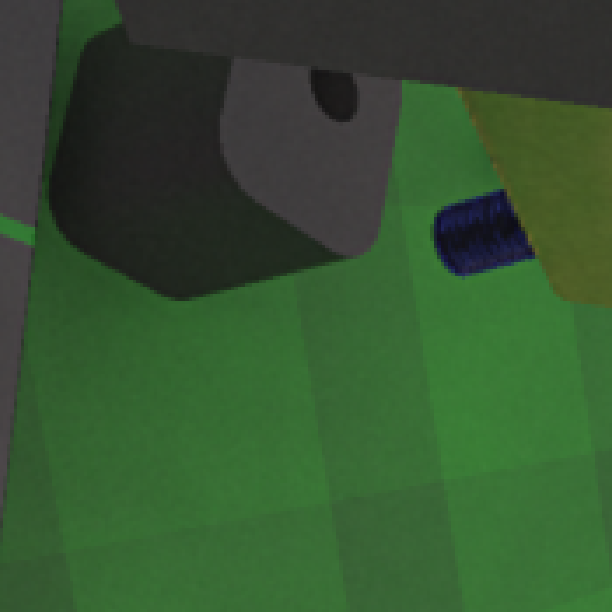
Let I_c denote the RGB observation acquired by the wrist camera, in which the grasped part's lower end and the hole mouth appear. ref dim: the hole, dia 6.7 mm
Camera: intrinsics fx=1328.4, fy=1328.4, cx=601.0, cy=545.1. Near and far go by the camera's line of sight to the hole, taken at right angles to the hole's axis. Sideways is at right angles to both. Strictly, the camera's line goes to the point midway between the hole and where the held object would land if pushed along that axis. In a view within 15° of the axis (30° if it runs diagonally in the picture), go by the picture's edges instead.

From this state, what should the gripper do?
Shift the grasped part 0.0155 m up in the image and 0.0181 m away from the camera. Then guide it straight in.
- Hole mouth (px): (334, 88)
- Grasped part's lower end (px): (453, 242)
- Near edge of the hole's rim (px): (312, 93)
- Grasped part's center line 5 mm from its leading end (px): (501, 228)
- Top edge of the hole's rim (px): (323, 54)
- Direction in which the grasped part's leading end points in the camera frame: [-0.84, 0.10, 0.54]
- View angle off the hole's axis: 49°
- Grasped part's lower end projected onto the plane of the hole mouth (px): (266, 289)
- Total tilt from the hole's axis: 2°
